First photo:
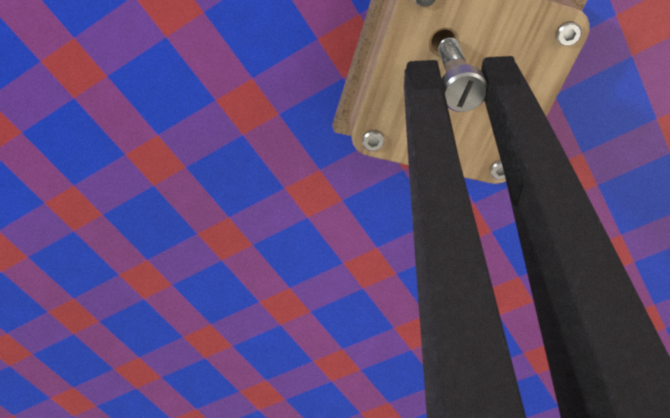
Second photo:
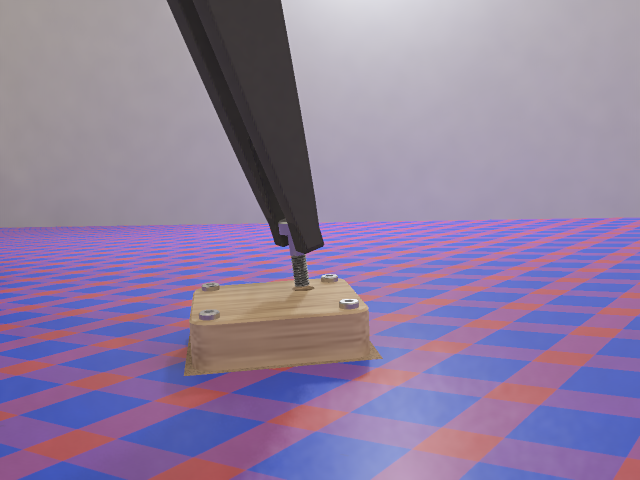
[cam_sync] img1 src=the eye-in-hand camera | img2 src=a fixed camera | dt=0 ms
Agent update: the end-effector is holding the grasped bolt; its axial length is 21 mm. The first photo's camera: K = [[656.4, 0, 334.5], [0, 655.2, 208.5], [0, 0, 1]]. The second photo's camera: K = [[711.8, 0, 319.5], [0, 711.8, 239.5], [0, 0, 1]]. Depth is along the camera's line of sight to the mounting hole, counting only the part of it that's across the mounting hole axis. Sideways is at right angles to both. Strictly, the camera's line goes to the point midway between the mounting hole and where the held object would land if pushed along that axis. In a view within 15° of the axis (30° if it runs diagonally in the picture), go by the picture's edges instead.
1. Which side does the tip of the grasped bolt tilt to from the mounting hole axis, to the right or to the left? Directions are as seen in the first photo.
right
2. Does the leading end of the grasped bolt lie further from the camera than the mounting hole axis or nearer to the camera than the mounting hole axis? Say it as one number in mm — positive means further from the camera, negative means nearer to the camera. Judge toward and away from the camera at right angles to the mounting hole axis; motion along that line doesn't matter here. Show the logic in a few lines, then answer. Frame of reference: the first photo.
The first photo: tip at (448, 47), mounting hole at (444, 42)
The second photo: tip at (302, 285), mounting hole at (303, 288)
Let g be the gap along the axis, d the offset away from the first photo's camera, and s the offset to the right in the first photo
s ≈ 0.5 mm
In the first photo it looks 1.4 mm out along the axis: 0.41 g + 0.91 d = 1.4
In the second photo it looks 1.0 mm out along the axis: 0.98 g - 0.17 d - 0.14 s = 1.0
Solving: g = 1.3 mm, d = 1.0 mm
So: 1.0
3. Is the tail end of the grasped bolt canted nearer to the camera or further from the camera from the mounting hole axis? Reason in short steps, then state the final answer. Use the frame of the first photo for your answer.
If it were straight, the grasped bolt would be seen about 25° from end-on
It's seen about 29° from end-on
Its tail end leans 29 - 25 = 4° further from the camera, so its tip points nearer to the camera
So: further
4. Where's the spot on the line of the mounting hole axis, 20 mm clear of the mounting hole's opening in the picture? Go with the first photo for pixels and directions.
(460, 78)
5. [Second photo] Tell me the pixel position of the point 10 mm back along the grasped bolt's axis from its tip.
(298, 254)
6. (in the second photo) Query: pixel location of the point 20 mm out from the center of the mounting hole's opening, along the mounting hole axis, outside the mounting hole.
(300, 225)
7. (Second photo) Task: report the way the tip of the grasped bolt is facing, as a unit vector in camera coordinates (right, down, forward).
[0.13, 0.97, 0.19]
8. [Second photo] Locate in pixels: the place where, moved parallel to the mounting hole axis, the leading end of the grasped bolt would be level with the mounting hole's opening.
(302, 289)
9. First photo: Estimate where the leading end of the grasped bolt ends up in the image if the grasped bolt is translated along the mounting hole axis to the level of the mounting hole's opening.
(447, 45)
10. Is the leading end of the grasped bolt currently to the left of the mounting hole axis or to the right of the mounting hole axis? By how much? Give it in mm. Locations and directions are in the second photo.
left, 0.2 mm
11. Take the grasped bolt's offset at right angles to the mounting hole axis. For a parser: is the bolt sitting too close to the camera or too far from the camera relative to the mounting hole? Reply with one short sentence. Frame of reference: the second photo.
It is too close to the camera.
